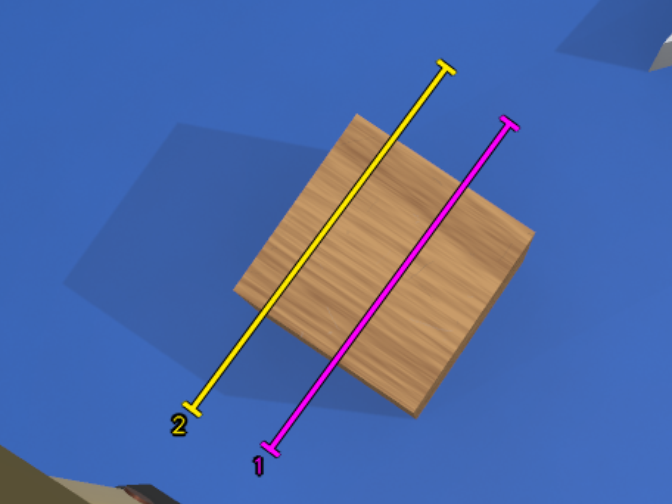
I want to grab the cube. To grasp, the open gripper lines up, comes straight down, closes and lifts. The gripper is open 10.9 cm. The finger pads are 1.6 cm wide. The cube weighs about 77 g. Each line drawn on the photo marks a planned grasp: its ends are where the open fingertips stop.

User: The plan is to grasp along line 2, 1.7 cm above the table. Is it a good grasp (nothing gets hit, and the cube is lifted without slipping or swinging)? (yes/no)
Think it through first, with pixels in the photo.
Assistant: Open fingertips: (192, 409) and (446, 67)
Way in: clear.
The fingers overlap it by 3.3 cm from their tips.
Width at the pads: 5.0 cm
Once gripped, the pads press on it head-on.
Weight: about 77 g
Center of mass: (388, 274), 2.2 cm horizontally from the middle of where it's gripped
The pads can hold that.
Answer: yes
